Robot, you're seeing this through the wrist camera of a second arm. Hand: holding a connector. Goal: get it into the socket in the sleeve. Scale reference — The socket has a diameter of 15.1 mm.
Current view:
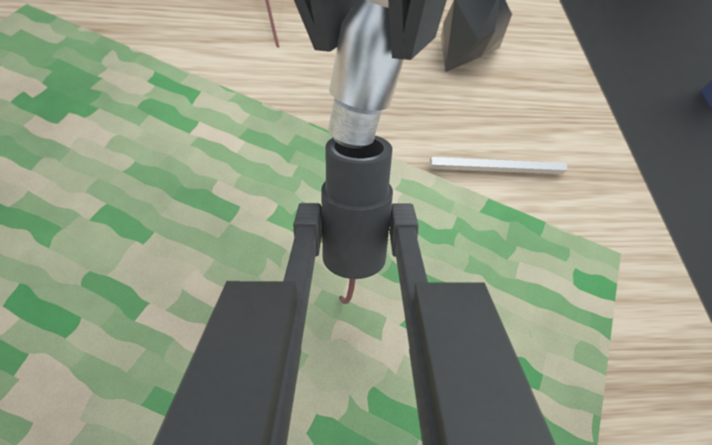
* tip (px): (349, 140)
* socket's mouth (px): (359, 147)
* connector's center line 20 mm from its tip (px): (365, 75)
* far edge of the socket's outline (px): (359, 136)
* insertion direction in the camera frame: [-0.04, 0.80, 0.60]
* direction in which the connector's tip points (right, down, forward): [-0.23, 0.77, 0.59]
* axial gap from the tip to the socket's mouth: 1.1 mm
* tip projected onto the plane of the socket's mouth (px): (349, 143)
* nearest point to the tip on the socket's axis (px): (359, 143)
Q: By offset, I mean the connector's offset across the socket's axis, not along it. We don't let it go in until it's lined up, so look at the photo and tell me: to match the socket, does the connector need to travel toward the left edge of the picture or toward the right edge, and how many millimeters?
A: Toward the right edge, 3.0 mm
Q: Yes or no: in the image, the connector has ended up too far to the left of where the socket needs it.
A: Yes
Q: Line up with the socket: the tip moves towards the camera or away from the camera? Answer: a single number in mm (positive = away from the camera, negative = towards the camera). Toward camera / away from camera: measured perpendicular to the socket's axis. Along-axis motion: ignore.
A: -2.2
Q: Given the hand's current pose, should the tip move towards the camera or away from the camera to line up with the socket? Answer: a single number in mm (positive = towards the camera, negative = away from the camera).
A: +2.2
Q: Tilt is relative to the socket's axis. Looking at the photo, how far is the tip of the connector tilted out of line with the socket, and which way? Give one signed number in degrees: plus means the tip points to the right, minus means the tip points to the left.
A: -11°
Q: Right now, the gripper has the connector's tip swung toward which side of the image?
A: Left
